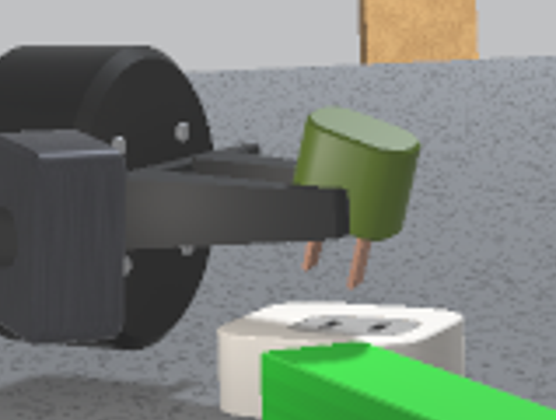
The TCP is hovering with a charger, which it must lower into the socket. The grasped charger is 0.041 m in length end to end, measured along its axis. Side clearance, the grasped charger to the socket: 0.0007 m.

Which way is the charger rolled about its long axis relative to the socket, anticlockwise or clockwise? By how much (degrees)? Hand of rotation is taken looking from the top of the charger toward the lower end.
Can't tell exactly from this view: probably between 17.0° clockwise and 12.0° anticlockwise. I'd look again from closer, or from another side.

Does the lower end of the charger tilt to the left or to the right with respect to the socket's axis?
Left

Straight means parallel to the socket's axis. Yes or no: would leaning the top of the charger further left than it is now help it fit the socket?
yes

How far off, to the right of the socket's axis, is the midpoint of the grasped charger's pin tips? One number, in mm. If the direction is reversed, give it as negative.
-5.2

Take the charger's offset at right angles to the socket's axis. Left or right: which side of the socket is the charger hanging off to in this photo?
left

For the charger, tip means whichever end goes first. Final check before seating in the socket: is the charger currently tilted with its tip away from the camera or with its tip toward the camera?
It is tilted with its tip 14.6° away from the camera.

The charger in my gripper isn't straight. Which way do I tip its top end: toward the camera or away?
Away from the camera.

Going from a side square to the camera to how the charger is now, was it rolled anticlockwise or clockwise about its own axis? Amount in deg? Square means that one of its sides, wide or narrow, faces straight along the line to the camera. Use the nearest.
Hard to tell from this view: somewhere between 44.0° clockwise and 15.0° clockwise. I'd look again from closer, or from another side.

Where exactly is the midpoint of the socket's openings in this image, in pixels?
(354, 325)

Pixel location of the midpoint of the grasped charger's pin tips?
(331, 276)

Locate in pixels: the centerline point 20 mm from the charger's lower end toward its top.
(347, 204)

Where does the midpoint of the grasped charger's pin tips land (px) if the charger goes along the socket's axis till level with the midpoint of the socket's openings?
(333, 325)
